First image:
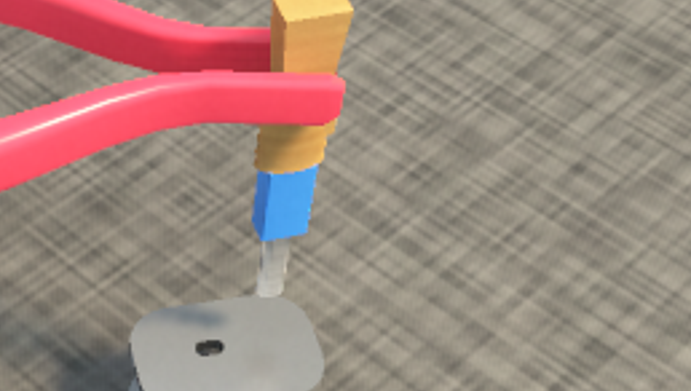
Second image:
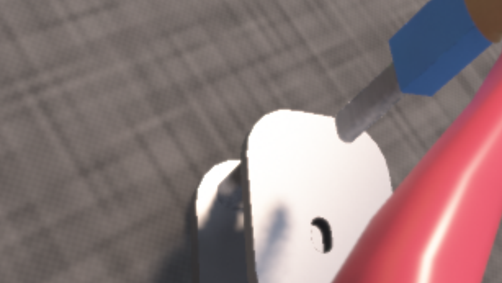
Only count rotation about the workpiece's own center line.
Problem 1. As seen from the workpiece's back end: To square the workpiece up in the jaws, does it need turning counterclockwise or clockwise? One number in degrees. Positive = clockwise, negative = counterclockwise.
+17

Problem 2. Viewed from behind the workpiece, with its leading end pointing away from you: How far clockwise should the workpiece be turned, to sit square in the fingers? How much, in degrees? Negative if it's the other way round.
+17

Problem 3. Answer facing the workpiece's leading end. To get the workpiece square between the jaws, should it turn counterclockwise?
yes

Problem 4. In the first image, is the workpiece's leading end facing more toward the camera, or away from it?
away

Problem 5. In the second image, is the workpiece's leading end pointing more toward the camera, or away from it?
away

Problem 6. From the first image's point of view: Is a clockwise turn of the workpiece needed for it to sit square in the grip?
yes
